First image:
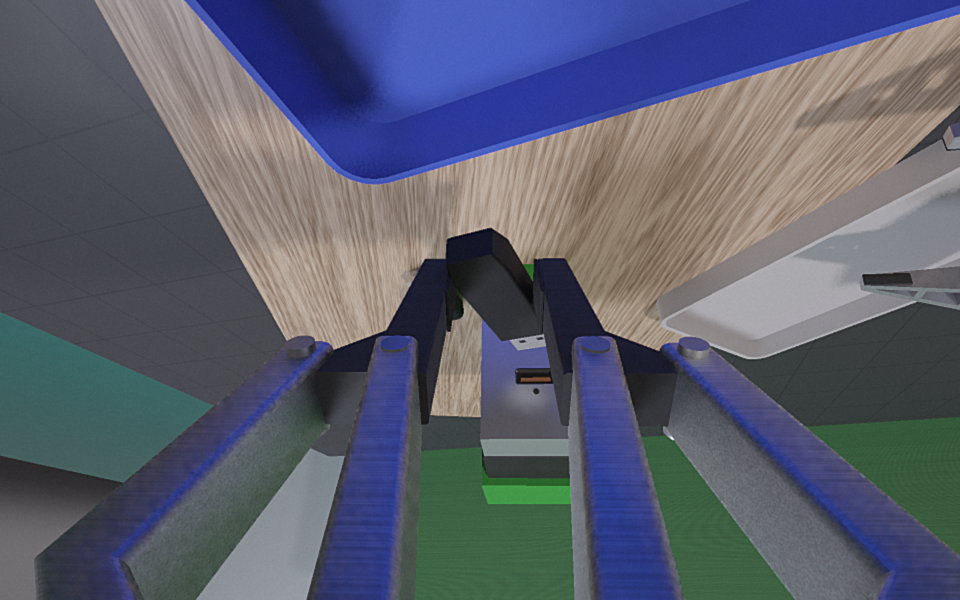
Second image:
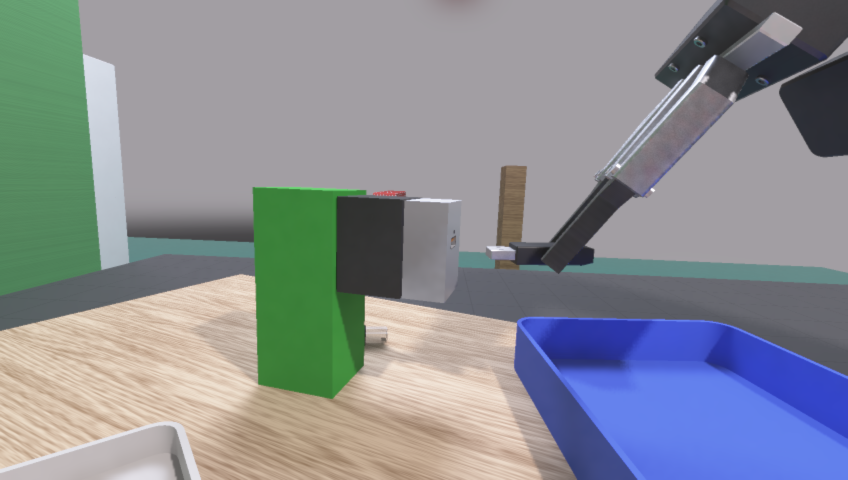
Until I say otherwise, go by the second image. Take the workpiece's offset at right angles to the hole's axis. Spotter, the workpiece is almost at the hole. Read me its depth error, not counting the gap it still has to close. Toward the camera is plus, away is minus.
-0.6 mm
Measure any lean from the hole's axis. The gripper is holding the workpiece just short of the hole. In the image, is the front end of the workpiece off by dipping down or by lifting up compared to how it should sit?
down
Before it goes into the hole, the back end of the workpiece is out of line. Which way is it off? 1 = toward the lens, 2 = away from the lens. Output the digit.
2
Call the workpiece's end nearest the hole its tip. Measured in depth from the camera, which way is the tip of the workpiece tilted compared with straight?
Toward the camera
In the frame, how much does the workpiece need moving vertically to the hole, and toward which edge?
4.0 mm, toward the top edge
